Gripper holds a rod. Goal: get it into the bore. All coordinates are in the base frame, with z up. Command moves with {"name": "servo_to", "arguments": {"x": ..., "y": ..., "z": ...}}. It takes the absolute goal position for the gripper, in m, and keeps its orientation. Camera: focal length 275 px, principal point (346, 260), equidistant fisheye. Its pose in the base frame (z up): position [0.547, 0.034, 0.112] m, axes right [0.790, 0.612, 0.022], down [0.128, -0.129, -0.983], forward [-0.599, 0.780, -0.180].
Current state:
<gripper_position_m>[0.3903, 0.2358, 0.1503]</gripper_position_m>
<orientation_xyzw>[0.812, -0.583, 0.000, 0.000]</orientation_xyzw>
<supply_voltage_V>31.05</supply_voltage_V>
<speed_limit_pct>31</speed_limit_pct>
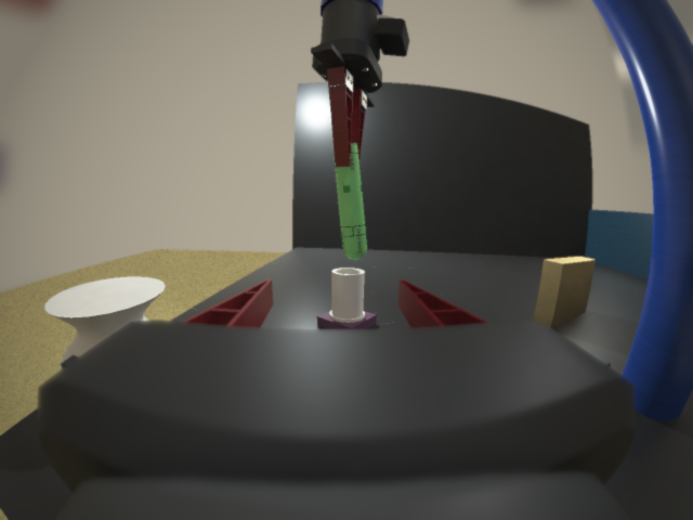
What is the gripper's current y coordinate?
0.2358 m
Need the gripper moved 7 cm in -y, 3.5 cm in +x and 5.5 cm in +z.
{"name": "servo_to", "arguments": {"x": 0.4253, "y": 0.1658, "z": 0.2053}}
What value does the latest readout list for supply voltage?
31.05 V
